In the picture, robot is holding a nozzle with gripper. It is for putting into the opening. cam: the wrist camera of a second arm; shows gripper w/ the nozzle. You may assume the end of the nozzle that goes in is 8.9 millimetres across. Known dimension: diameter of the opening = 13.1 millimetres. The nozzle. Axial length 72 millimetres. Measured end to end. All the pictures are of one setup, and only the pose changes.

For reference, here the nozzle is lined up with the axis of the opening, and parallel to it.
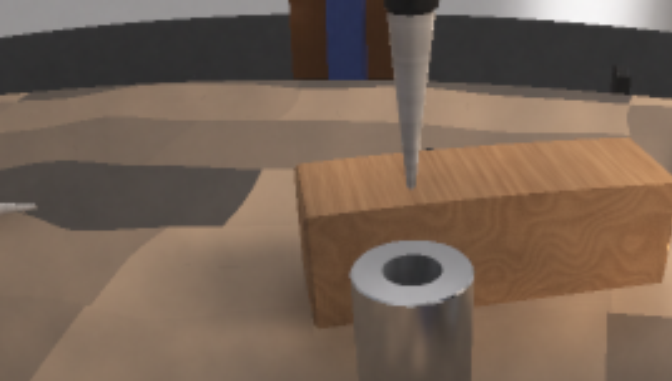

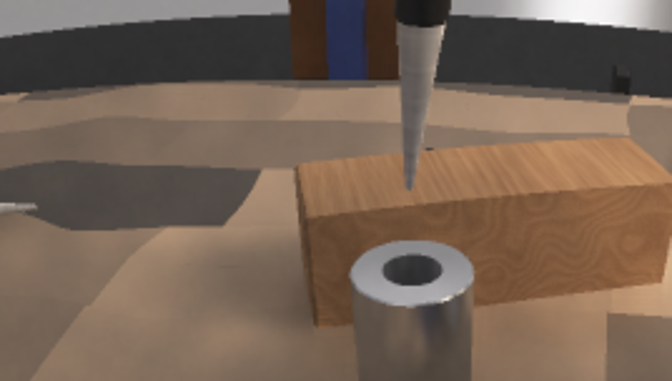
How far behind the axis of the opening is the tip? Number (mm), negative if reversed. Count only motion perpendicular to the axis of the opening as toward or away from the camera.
2.1
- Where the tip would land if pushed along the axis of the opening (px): (410, 264)
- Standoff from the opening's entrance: 18.6 mm

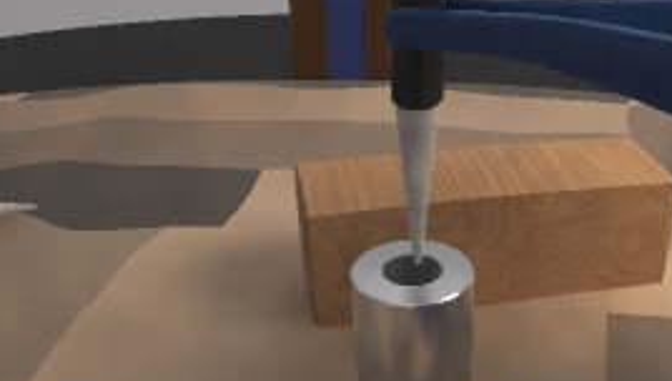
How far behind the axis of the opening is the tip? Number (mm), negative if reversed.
2.4
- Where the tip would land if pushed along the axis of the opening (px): (417, 264)
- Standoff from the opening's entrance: 0.5 mm

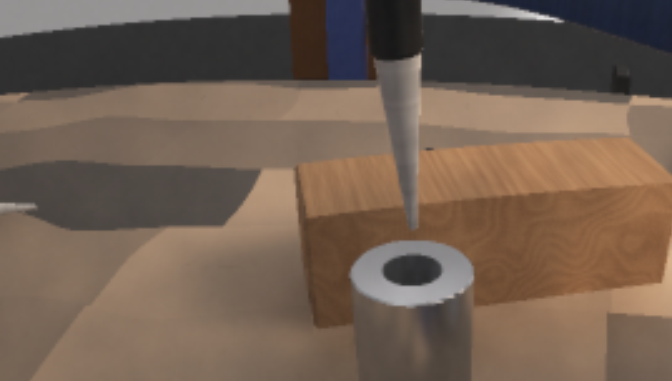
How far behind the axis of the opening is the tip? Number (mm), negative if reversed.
-2.1
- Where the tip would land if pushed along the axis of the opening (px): (413, 274)
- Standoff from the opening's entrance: 11.5 mm

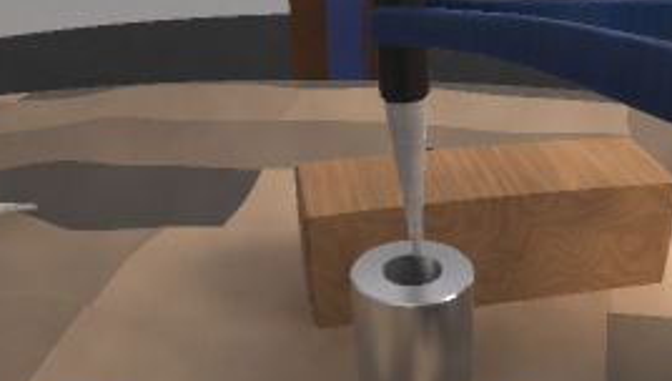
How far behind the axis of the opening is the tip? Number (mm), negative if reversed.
6.0
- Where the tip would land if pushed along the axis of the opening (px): (417, 255)
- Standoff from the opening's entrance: 0.2 mm

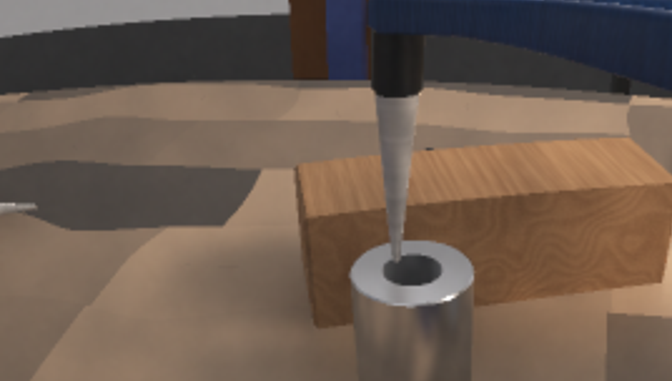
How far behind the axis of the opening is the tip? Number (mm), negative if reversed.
0.7
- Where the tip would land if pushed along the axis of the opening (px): (396, 268)
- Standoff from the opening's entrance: 2.2 mm

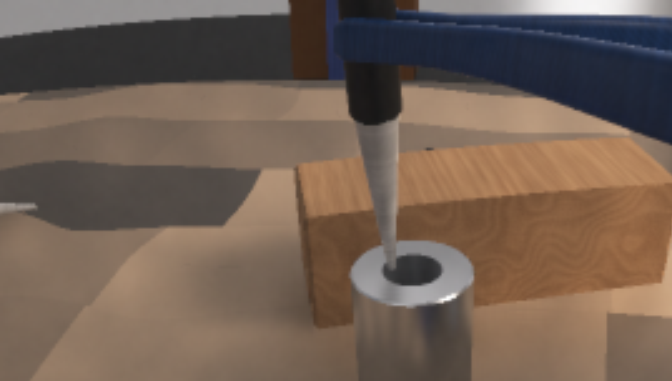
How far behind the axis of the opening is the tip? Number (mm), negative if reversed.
1.0
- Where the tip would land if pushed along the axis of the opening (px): (391, 268)
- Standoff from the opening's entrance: 0.3 mm

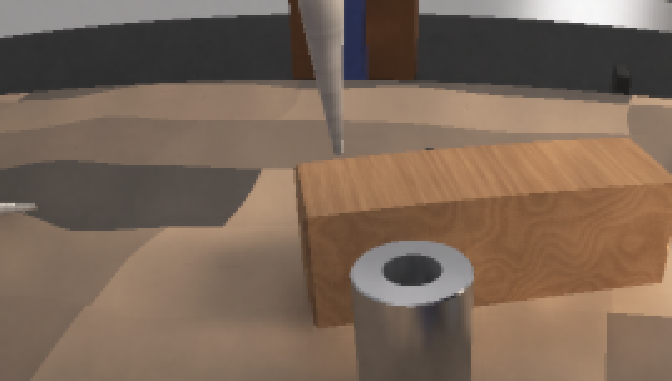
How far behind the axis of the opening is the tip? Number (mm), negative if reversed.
4.0
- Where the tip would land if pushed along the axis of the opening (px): (345, 263)
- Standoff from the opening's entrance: 26.4 mm
